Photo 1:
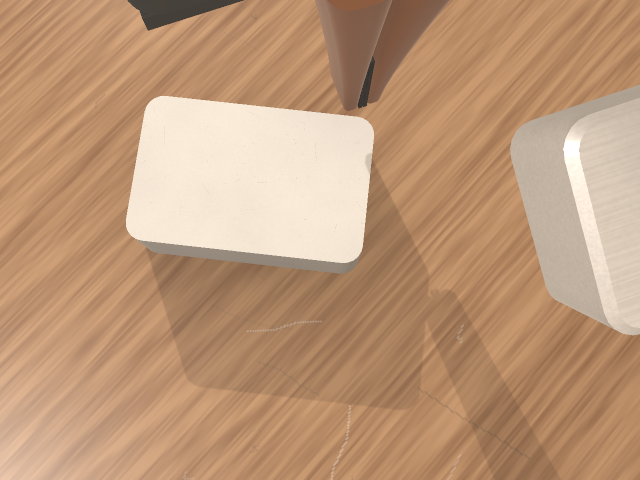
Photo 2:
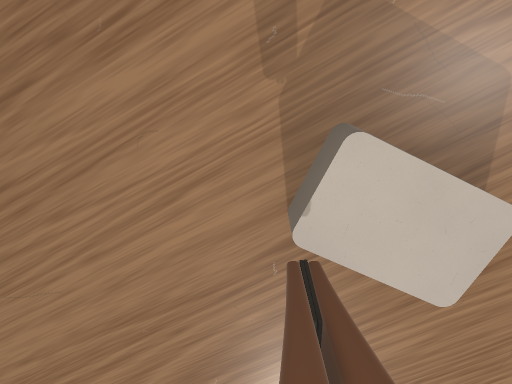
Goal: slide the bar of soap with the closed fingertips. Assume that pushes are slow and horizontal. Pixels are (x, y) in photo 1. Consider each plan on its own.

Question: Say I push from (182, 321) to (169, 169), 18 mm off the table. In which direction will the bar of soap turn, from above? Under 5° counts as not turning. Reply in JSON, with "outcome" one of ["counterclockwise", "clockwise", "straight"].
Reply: {"outcome": "clockwise"}

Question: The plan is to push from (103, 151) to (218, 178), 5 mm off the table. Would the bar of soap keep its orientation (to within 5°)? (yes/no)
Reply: yes

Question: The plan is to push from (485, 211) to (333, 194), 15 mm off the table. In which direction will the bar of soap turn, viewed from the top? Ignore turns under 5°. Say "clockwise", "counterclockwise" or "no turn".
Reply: no turn

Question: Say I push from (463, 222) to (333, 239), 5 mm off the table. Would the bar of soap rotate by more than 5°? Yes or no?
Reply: Yes

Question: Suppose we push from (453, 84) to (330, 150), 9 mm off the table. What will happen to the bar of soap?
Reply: It slides along with almost no turn.

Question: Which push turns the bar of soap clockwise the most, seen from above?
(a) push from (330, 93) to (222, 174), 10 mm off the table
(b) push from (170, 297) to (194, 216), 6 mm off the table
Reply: (b)
